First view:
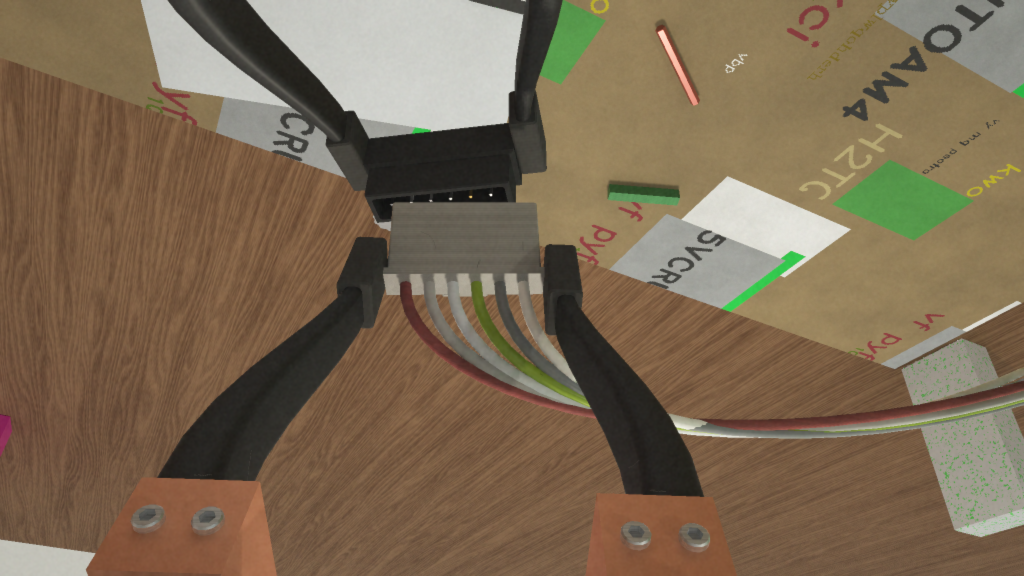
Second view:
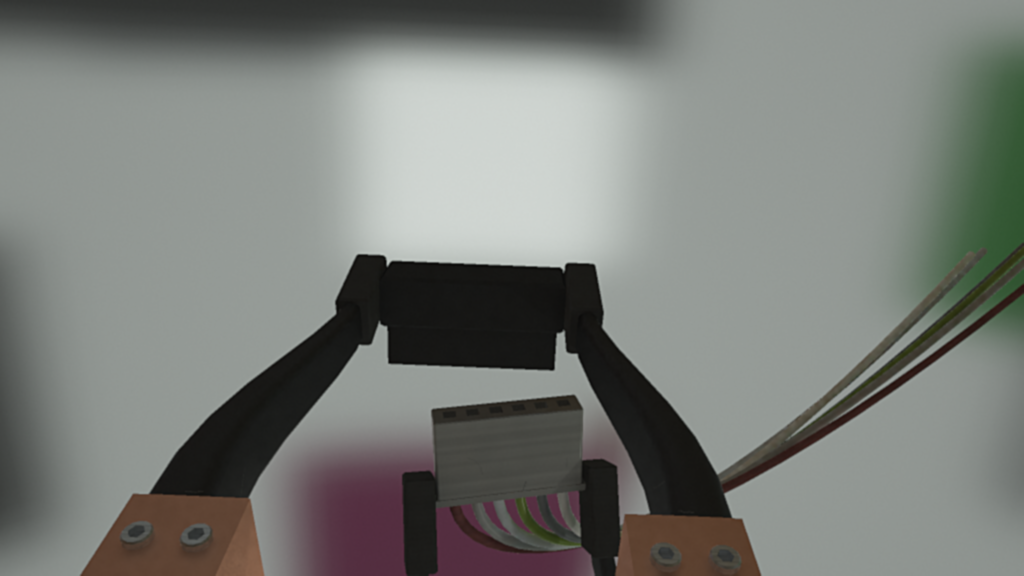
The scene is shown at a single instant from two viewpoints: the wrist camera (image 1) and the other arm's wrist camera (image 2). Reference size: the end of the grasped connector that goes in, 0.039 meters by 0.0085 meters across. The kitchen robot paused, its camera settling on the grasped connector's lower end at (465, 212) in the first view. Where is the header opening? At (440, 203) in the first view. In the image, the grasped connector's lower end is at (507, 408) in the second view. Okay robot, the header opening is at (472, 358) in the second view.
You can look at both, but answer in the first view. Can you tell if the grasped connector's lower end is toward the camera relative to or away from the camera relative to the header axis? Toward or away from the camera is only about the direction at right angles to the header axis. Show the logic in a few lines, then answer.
The first view: leading end at (465, 212), header at (440, 203)
The second view: leading end at (507, 408), header at (472, 358)
Let g be the gap along the axis, d the offset away from the first view's camera, and s the offset to the right in the first view
s ≈ 7.2 mm
In the first view it looks 1.6 mm out along the axis: 0.74 g + 0.67 d - 0.02 s = 1.6
In the second view it looks 12.9 mm out along the axis: 0.91 g - 0.41 d - 0.1 s = 12.9
Solving: g = 10.8 mm, d = -9.3 mm
Final answer: Toward
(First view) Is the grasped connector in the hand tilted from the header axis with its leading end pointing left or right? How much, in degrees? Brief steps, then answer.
Leading end at (465, 212)
20 mm back along its center line: (464, 270)
If it were straight, that would be at (460, 270)
The difference has a component of 3.9 px right
At about 3.87 px/mm, that's 3.9 / 3.87 = 1.0 mm
Its back end leans asin(1.0 / 20) = 3° that way, so its leading end points left
Final answer: 3 degrees left
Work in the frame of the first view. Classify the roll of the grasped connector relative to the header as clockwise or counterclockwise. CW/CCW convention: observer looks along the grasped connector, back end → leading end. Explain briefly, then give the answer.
Across its leading end, its midline runs from (394, 212) to (535, 212)
Matched to the header, that would run from (396, 221) to (535, 203)
So it's rolled about 11° clockwise
Final answer: Clockwise
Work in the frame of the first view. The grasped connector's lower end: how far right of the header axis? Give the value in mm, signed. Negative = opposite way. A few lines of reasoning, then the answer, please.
Leading end at (465, 212), header at (440, 203)
Gap along the axis ≈ 10.7 mm
Pushed straight in, it lands at (467, 184)
Its miss has a component of 25.1 px right
Scale that way ≈ 3.48 px/mm
Offset = 25.1 / 3.48 = 7.2 mm
Final answer: 7.2
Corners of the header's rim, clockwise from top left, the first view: (371, 199), (504, 186), (509, 207), (380, 219)
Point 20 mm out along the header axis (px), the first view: (434, 257)
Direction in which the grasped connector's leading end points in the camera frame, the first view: [-0.03, -0.81, 0.59]
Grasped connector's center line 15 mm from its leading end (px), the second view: (507, 458)
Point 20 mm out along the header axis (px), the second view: (471, 425)
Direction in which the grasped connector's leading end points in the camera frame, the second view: [-0.01, -0.94, -0.33]
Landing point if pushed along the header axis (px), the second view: (508, 371)
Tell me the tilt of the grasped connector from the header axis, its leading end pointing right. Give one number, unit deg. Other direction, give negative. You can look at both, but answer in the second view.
-3
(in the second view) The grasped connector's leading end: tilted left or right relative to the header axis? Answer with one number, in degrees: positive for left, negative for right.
3
